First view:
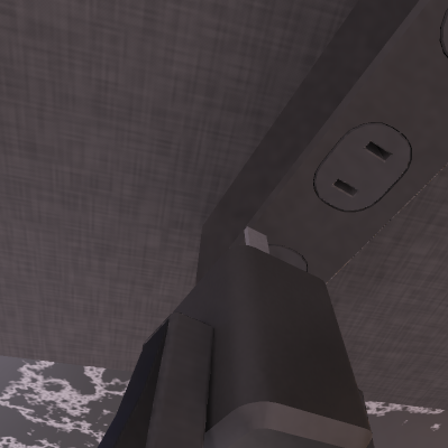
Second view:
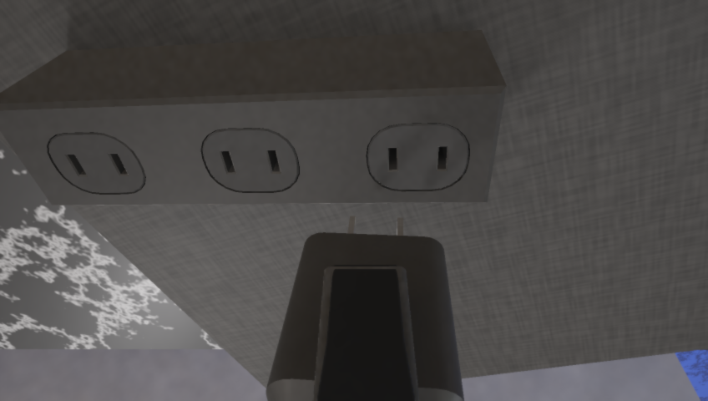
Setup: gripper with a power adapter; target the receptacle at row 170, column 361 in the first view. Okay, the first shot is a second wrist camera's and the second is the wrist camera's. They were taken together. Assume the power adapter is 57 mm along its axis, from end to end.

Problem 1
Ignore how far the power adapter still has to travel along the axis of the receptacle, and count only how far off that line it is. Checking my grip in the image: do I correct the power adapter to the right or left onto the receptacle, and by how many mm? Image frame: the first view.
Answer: Right, 35 mm
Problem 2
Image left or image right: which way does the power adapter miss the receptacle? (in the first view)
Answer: Image left
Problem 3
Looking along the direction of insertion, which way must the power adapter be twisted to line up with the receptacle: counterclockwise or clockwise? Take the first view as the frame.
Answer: counterclockwise
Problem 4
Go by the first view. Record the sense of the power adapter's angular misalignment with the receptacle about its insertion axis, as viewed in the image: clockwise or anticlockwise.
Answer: clockwise
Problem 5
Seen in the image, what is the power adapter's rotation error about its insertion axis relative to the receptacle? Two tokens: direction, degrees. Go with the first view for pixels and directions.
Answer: clockwise 3.1
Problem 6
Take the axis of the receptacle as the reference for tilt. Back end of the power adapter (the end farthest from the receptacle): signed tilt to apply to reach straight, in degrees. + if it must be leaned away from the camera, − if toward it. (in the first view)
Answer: -3.3°
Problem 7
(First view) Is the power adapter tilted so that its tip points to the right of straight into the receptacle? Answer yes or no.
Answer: no
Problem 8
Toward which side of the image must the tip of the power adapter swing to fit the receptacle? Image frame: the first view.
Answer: Right
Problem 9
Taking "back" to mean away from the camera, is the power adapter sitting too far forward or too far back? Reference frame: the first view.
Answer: too far back
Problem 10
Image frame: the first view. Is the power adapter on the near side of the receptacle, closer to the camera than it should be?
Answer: No
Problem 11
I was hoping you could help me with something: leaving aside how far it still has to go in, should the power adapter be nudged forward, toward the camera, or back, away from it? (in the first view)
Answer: forward
